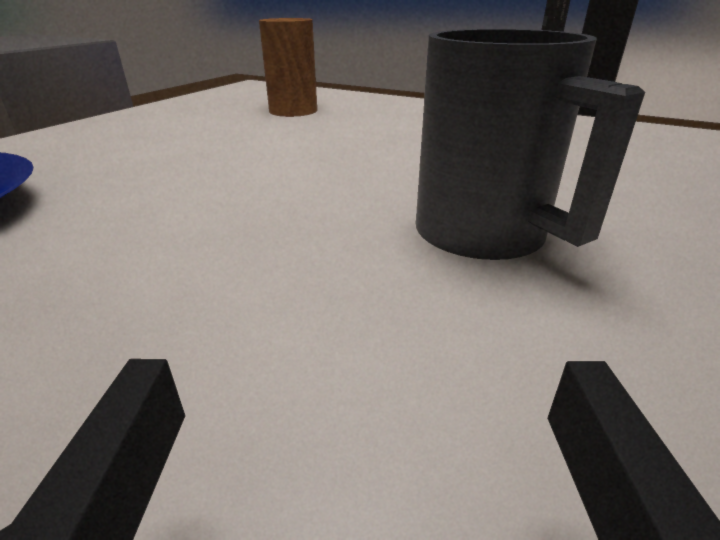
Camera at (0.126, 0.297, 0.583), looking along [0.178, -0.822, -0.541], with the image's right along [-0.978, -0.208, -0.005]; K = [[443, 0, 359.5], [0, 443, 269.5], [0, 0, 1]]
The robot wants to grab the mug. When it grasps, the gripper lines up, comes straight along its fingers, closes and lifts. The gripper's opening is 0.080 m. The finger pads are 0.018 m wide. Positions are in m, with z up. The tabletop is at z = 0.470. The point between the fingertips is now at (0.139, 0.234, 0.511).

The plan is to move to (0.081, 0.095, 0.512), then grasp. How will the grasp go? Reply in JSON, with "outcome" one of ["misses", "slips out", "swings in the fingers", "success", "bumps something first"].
{"outcome": "success"}

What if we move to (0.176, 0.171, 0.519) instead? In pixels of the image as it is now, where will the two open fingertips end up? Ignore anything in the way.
(173, 214) and (413, 214)

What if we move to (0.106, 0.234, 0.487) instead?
(331, 486) and (684, 489)
